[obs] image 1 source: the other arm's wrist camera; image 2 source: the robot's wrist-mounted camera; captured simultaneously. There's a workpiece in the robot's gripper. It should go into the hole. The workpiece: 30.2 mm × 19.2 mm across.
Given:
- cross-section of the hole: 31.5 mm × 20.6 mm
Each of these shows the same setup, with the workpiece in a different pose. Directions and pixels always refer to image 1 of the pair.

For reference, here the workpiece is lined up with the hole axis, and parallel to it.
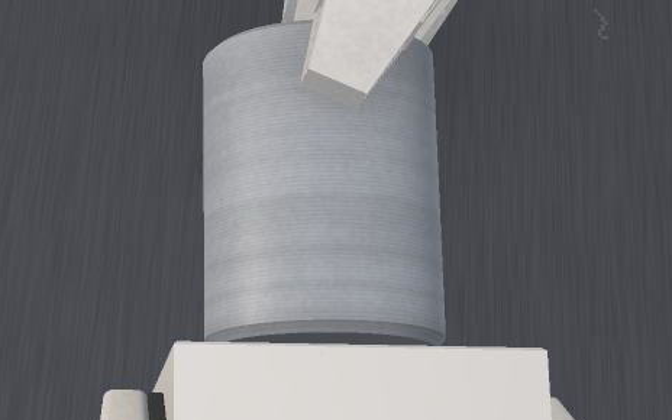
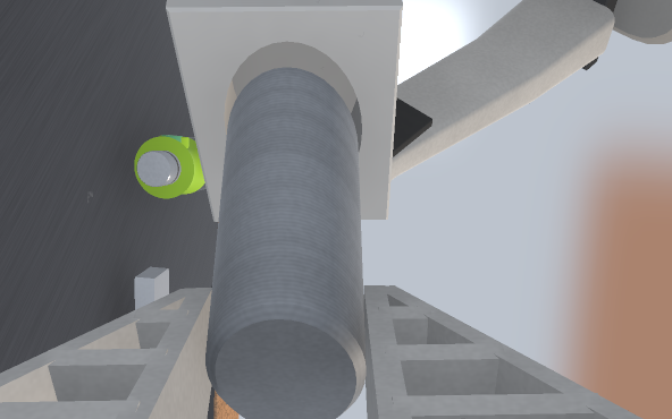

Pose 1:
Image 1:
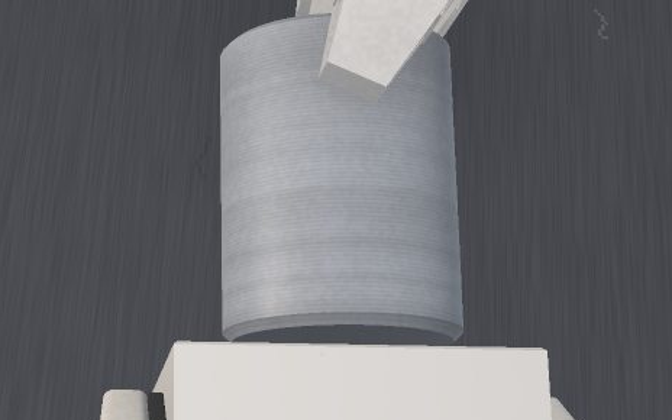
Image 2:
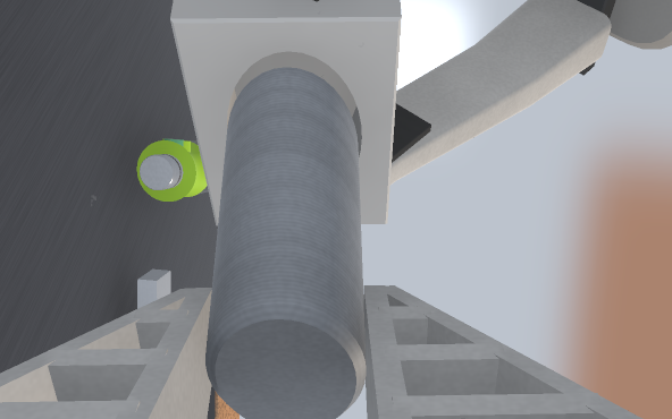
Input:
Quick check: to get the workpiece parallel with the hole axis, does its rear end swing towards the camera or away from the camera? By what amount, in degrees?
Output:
0°

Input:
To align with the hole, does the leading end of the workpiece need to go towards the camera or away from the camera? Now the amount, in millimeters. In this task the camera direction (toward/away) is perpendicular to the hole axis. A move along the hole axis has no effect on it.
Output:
towards, 0.6 mm

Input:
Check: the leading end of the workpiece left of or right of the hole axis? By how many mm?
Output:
right, 2.2 mm

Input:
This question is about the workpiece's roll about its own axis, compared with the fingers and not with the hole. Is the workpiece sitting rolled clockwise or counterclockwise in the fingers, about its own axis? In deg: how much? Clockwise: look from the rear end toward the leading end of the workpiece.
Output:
0°

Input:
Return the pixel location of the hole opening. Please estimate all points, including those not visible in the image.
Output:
(324,374)

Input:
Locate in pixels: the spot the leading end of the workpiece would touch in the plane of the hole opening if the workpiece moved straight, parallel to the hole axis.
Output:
(342,374)

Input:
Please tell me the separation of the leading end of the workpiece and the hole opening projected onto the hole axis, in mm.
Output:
4.1 mm

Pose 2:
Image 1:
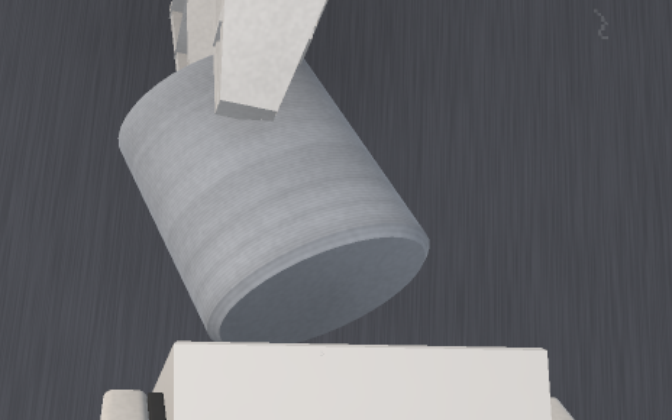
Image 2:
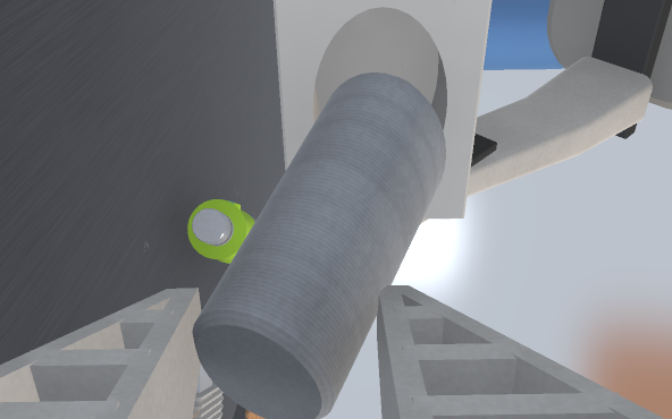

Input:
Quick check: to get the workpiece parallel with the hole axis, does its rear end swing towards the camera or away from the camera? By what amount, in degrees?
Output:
towards, 21°

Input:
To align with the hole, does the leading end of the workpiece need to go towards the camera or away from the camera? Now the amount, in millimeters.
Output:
away, 0.1 mm

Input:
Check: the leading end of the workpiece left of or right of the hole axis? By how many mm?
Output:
left, 0.1 mm

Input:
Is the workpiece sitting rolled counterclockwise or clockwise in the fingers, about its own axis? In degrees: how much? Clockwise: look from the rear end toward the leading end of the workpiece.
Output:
clockwise, 6°

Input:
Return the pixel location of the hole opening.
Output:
(324,374)

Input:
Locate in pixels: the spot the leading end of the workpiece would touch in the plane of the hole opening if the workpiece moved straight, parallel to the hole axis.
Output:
(323,374)

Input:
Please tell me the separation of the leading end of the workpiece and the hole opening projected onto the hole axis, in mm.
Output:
10.2 mm

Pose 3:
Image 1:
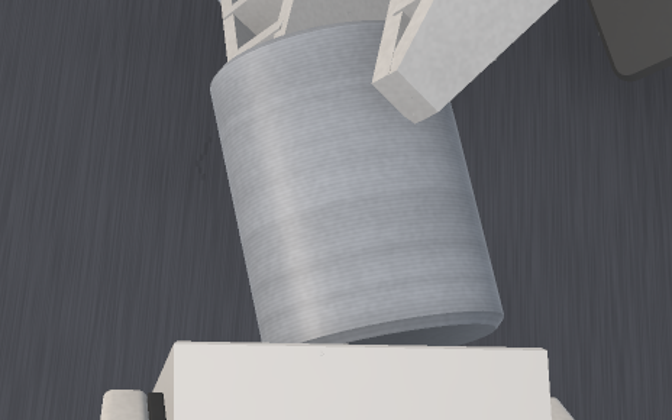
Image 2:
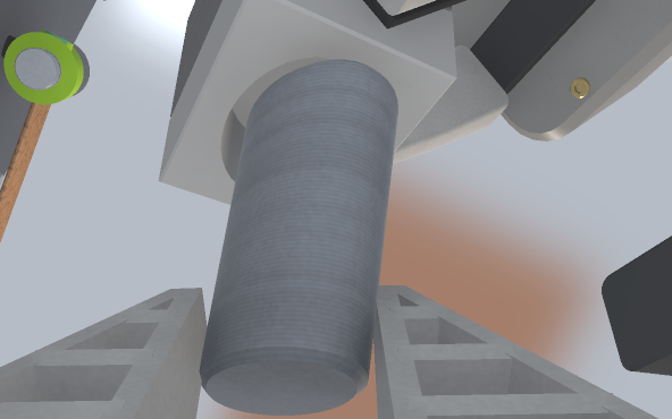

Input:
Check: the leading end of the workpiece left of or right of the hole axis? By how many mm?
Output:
right, 7.5 mm

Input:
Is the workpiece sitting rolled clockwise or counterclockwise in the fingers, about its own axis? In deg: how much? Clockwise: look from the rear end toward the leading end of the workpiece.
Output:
clockwise, 26°

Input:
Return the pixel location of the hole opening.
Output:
(324,374)

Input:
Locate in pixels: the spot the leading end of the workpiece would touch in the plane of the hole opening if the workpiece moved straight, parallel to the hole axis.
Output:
(386,373)

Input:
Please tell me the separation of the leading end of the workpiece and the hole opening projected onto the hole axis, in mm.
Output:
3.2 mm
